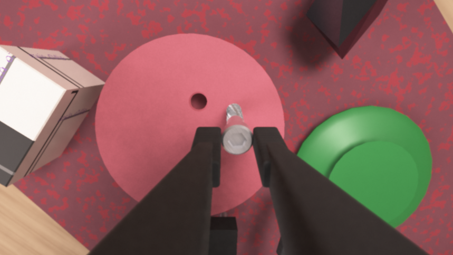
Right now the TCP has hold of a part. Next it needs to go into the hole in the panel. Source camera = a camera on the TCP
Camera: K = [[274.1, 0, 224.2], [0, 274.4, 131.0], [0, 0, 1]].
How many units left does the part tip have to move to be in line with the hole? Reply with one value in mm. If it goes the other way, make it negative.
18.1
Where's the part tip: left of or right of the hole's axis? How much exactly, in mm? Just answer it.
18.1 mm right
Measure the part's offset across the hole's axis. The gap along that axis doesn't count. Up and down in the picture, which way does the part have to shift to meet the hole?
Up
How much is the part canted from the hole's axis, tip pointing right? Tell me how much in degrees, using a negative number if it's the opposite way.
3
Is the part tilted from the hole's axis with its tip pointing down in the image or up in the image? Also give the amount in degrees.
7 degrees up
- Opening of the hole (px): (198, 101)
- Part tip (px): (233, 110)
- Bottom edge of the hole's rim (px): (198, 109)
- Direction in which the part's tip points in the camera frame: [0.00, -0.35, 0.94]
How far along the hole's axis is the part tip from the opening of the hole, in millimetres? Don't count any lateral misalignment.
Hard to tell when looking along the axis: probably 0 to 10 mm. A side view would settle it.
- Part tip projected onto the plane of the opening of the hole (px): (233, 110)
